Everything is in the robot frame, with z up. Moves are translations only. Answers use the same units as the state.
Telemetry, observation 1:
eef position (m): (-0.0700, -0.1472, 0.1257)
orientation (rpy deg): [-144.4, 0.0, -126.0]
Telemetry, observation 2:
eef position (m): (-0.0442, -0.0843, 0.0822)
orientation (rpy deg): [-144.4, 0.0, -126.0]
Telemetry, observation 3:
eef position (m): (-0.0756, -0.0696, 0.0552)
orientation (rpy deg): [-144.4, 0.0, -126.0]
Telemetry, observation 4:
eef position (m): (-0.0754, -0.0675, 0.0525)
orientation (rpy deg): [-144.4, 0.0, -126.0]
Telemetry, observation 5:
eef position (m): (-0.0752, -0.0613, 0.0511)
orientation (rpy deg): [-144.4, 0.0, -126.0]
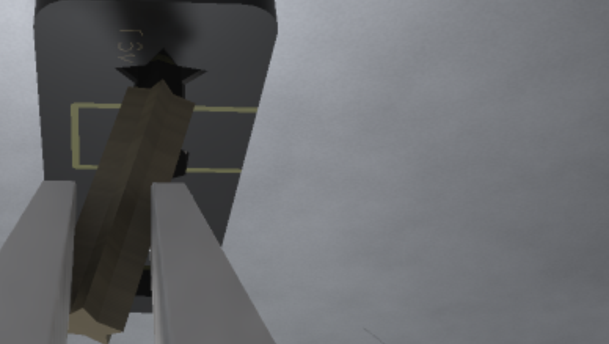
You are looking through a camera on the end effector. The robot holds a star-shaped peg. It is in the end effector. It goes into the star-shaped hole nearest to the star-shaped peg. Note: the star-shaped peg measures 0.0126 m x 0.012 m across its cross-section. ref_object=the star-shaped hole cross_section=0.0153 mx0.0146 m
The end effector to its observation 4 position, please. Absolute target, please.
(-0.0754, -0.0675, 0.0525)
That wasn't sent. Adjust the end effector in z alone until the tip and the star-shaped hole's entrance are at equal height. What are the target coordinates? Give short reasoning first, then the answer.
Now at (-0.0752, -0.0613, 0.0511)
Move by (0.0000, 0.0000, -0.0080)
x: -0.0752 + 0.0000 = -0.0752
y: -0.0613 + 0.0000 = -0.0613
z: 0.0511 - 0.0080 = 0.0431
=> (-0.0752, -0.0613, 0.0431)
